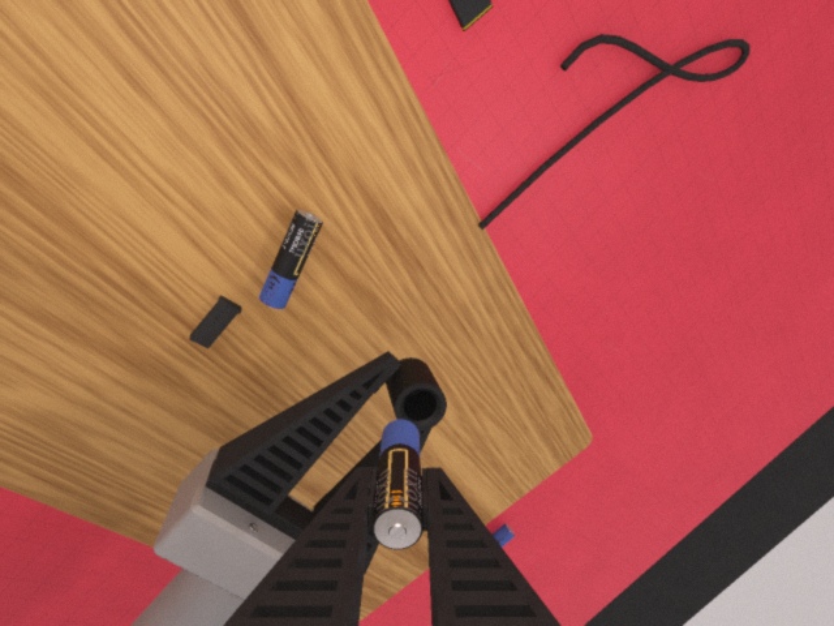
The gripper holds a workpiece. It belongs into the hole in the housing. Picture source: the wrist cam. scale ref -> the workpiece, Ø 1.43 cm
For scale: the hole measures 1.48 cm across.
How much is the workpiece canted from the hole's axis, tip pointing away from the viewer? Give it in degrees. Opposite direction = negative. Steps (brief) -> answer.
Tip at (400, 435)
50 mm back along its center line: (397, 529)
If it were straight, that would be at (429, 530)
The difference has a component of 11.1 px toward the viewer
At about 2.87 px/mm, that's 11.1 / 2.87 = 3.9 mm
Its back end leans asin(3.9 / 50) = 4° that way, so its tip points away from the viewer
So: 4

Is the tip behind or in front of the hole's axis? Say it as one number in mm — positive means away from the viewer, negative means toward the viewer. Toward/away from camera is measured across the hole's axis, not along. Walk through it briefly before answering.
Tip at (400, 435), hole at (420, 407)
Gap along the axis ≈ 21.8 mm
Pushed straight in, it lands at (392, 408)
Its miss has a component of 9.2 px toward the viewer
Scale that way ≈ 2.05 px/mm
Offset = 9.2 / 2.05 = 4.5 mm
So: -4.5
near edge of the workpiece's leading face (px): (394, 419)
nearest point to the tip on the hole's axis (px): (432, 434)
